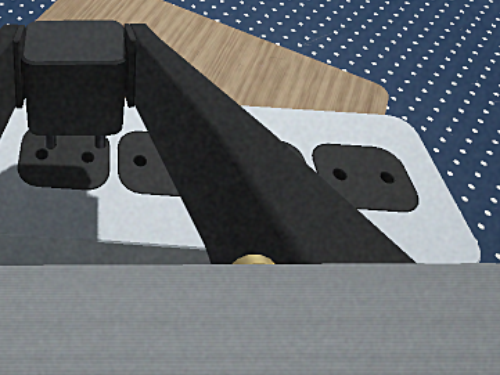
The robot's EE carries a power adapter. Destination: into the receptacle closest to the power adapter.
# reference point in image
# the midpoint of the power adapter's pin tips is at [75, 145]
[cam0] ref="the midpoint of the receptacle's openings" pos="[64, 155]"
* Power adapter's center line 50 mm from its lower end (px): [74, 41]
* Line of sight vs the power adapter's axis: 41 degrees
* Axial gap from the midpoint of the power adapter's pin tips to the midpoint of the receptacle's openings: 15.0 mm
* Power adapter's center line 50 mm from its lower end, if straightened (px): [80, 53]
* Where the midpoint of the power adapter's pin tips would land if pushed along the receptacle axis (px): [74, 166]
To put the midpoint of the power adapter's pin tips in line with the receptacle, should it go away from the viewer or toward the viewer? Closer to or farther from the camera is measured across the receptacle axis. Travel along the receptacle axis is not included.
Away
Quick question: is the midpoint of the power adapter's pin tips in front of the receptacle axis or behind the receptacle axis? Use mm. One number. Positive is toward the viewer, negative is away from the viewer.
5.1
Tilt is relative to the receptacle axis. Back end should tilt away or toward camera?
toward
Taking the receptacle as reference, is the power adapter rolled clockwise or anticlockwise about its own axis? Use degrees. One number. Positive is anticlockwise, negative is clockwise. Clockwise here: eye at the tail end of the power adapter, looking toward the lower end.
4
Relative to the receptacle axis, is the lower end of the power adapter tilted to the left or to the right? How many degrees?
Right, 2 degrees
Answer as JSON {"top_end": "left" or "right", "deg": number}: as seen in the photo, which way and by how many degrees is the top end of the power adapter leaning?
{"top_end": "left", "deg": 2}
